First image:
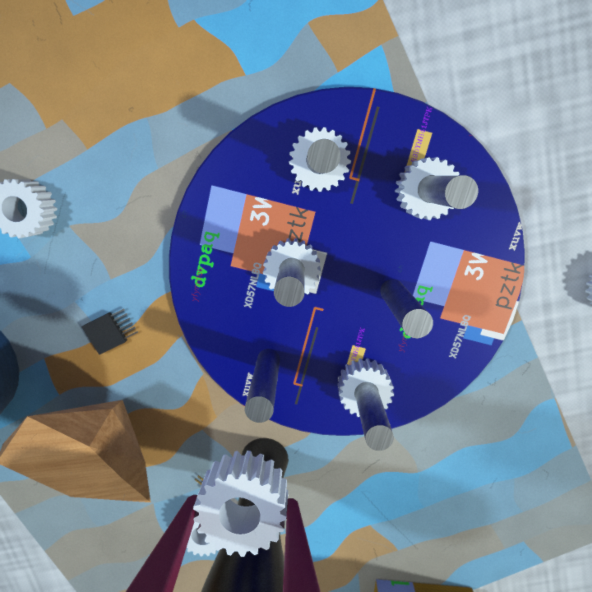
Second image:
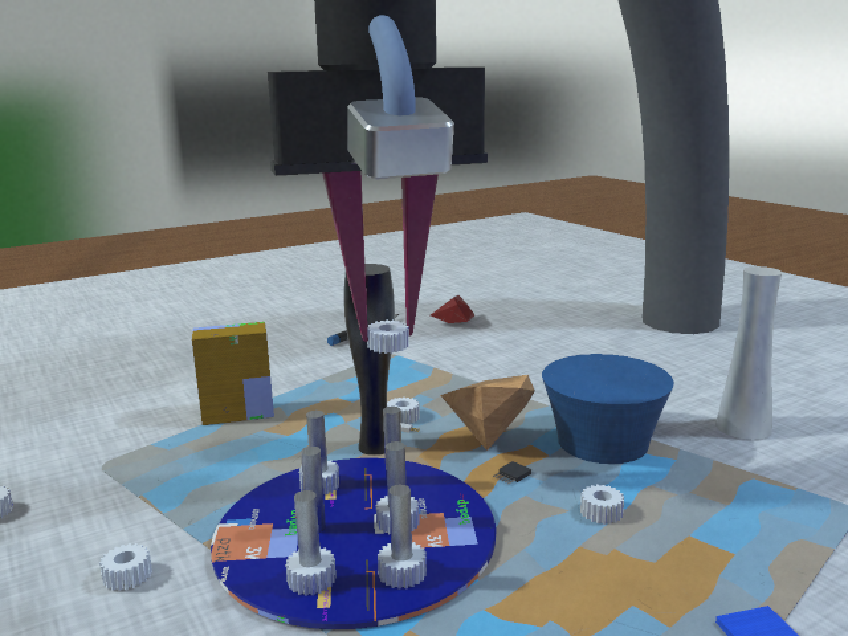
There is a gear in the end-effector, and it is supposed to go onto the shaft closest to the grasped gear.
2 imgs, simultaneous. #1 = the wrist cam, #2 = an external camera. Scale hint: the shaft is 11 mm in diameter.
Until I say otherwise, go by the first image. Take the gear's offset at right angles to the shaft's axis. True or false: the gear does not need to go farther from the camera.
True
